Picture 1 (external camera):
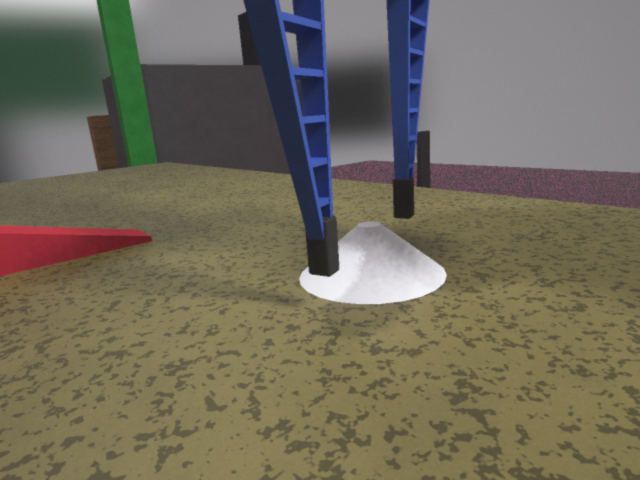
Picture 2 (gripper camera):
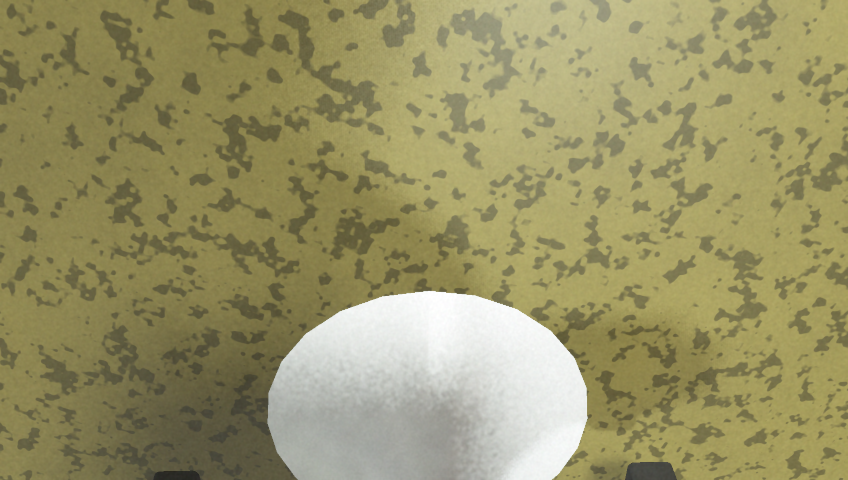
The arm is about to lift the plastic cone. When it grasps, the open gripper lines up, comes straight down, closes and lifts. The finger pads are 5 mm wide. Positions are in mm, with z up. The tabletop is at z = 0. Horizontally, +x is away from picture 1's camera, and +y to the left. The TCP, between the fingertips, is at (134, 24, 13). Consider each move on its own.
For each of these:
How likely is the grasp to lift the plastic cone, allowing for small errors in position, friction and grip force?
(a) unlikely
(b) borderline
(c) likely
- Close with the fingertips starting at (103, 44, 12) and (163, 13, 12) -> a
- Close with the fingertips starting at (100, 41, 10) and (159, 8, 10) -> a
